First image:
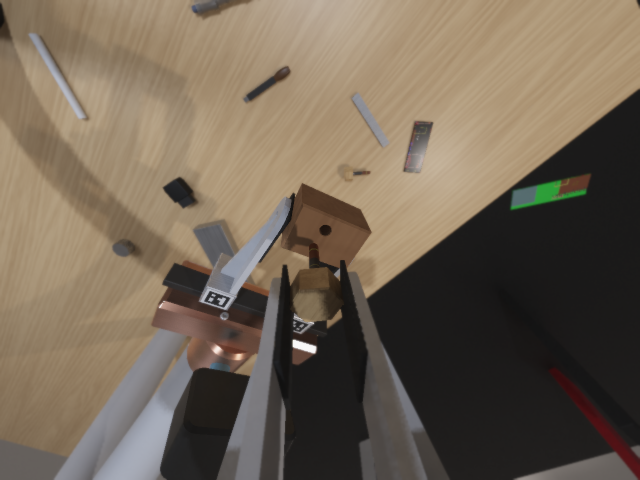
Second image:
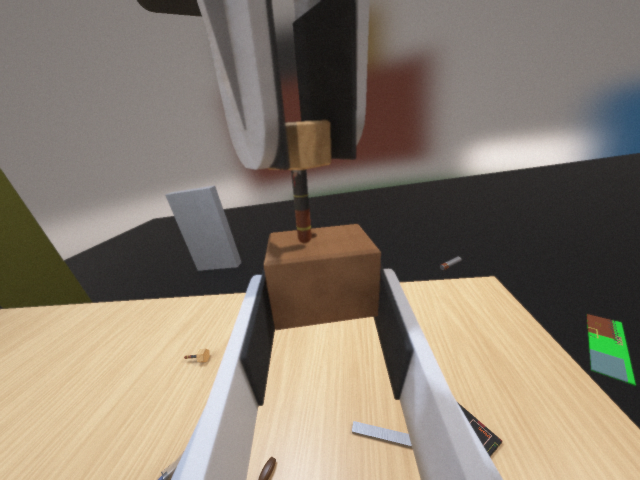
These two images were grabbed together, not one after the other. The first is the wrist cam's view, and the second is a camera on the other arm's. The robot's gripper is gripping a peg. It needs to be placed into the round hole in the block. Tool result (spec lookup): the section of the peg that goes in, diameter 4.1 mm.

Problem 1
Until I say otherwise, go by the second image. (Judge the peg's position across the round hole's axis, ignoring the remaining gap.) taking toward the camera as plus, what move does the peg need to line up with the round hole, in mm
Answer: -8.0 mm
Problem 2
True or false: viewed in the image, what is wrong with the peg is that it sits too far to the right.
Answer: False
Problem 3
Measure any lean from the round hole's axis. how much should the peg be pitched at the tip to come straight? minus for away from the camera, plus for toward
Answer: +3°
